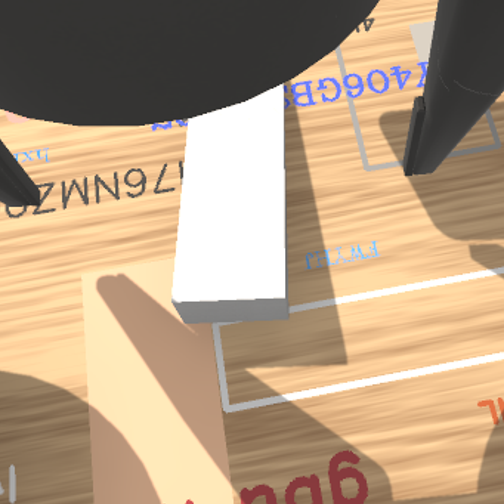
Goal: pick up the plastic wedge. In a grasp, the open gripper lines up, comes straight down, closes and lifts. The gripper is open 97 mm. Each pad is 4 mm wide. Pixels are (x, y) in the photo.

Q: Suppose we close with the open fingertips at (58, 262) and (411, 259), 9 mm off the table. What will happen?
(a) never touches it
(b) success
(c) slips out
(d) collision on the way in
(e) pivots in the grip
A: b
